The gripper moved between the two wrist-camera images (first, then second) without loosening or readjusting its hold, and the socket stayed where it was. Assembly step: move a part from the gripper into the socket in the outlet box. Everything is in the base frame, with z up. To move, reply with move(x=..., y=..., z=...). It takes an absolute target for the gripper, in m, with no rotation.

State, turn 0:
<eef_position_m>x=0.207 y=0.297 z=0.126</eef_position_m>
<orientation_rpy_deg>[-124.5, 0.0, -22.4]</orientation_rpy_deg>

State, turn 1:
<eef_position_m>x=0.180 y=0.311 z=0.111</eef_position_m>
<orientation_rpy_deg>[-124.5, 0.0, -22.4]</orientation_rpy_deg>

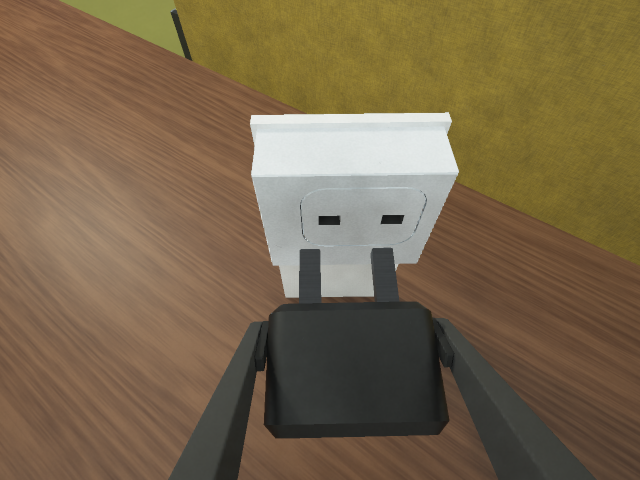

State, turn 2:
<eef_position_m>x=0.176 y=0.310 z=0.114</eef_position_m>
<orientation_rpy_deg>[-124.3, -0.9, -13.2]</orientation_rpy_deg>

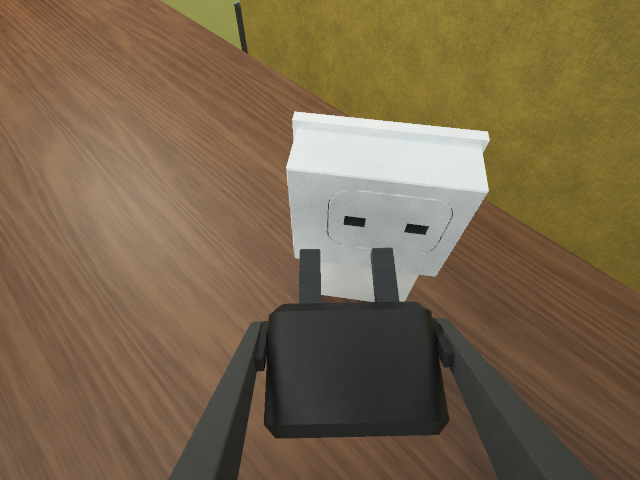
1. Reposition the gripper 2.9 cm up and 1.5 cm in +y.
move(x=0.176, y=0.325, z=0.143)
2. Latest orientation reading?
[-124.3, -0.9, -13.2]
